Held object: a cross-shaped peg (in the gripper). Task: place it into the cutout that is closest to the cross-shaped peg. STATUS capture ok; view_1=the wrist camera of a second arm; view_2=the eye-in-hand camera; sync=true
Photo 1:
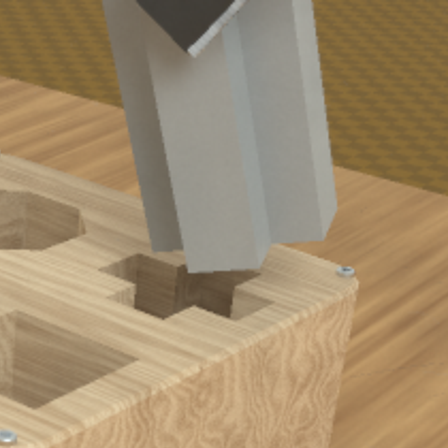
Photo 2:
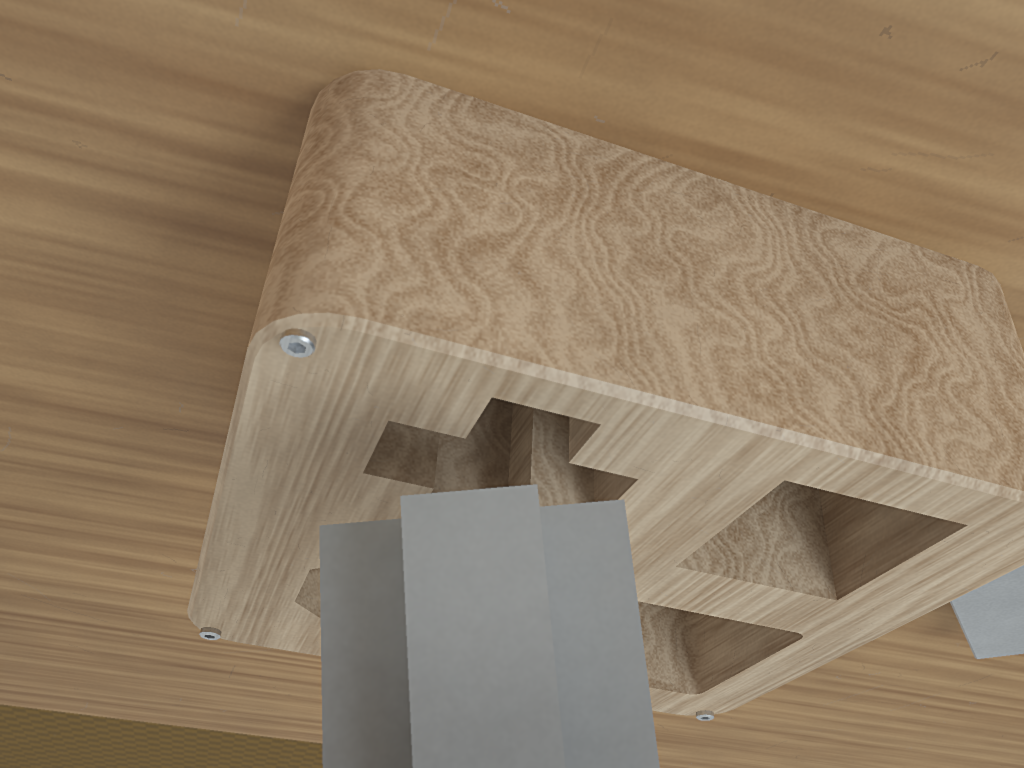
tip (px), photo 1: (244, 230)
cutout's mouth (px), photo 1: (185, 285)
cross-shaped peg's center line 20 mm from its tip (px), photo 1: (229, 138)
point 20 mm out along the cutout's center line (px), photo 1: (196, 194)
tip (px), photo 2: (474, 525)
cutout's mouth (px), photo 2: (499, 476)
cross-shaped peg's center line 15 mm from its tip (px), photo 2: (483, 648)
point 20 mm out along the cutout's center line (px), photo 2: (491, 608)
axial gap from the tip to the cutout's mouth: 13.4 mm
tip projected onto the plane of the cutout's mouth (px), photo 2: (481, 435)
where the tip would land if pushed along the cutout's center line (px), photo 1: (236, 291)
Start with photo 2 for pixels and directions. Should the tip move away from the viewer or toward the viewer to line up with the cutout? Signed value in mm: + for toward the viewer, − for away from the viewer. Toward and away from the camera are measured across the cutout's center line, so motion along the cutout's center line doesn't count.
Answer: -10.5
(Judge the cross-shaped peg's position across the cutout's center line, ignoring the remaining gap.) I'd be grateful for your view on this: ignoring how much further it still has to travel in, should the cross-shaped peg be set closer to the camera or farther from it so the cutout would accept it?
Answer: farther
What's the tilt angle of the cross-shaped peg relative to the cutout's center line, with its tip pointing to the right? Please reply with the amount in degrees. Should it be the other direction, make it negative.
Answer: -8.3
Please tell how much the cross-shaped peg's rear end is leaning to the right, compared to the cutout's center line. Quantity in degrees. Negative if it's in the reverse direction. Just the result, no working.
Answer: 8.3
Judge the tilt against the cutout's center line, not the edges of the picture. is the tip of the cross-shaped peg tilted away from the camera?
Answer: no
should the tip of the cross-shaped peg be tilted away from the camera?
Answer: yes
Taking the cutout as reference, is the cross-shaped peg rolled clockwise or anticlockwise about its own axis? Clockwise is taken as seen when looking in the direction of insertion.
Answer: anticlockwise
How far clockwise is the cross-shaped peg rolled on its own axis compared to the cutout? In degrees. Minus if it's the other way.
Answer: -20.5
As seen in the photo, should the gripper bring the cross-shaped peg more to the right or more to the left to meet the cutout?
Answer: It should bring it more to the right.
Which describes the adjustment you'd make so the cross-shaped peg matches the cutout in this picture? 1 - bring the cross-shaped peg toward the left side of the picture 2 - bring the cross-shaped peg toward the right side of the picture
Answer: 2
